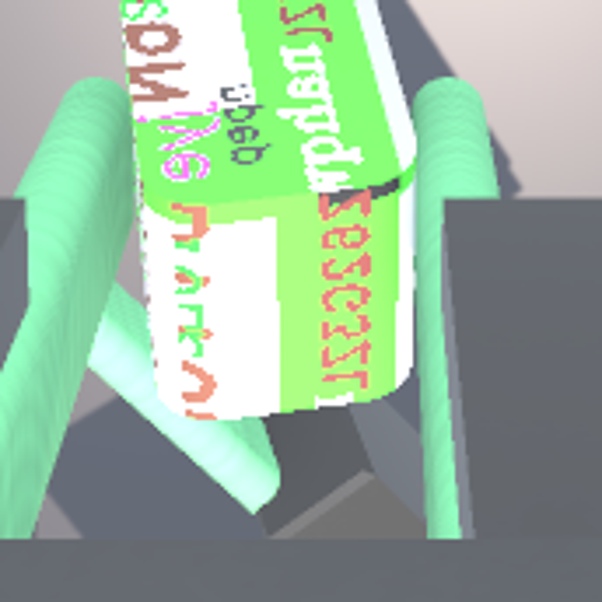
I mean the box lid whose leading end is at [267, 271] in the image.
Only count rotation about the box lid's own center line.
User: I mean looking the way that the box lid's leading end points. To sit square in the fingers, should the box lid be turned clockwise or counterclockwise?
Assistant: Clockwise

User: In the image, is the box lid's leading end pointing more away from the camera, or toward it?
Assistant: Away
